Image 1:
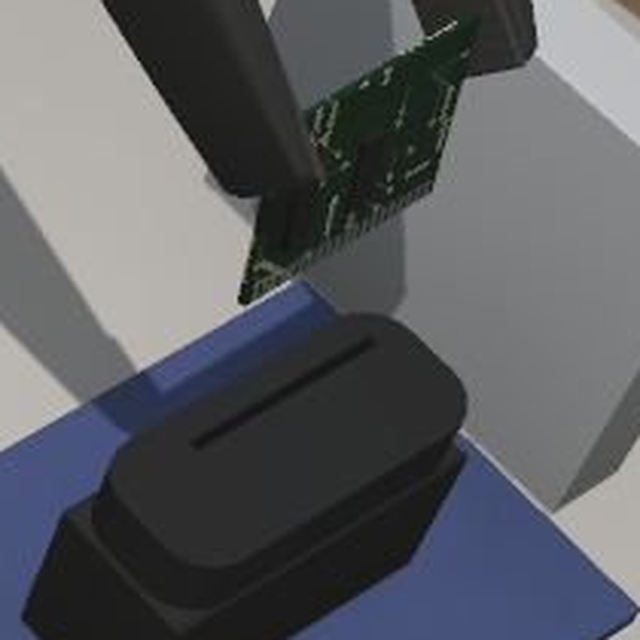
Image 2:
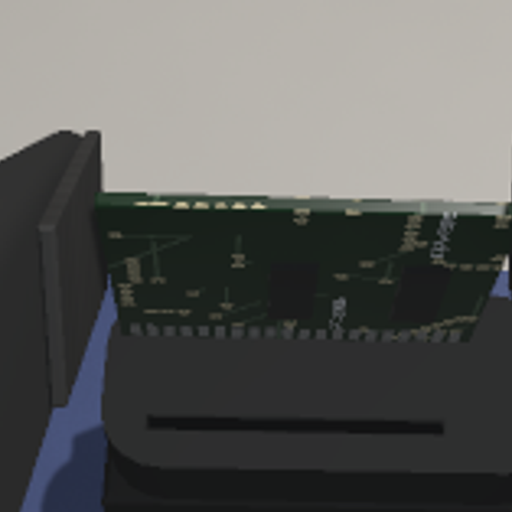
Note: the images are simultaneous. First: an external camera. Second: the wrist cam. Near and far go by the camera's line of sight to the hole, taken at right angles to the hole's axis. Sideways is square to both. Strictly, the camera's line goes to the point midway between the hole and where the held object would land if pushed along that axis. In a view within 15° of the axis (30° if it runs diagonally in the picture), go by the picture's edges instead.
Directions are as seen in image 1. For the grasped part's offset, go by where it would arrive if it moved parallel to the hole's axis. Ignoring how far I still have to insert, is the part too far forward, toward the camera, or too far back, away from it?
It's too far back.

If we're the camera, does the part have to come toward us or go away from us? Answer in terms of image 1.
toward us

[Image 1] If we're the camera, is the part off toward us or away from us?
away from us

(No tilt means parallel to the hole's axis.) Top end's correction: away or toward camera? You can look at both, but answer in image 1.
toward

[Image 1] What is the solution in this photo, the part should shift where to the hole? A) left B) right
B

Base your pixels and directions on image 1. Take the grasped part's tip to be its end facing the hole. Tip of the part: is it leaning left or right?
Right.

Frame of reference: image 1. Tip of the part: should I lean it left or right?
Left.
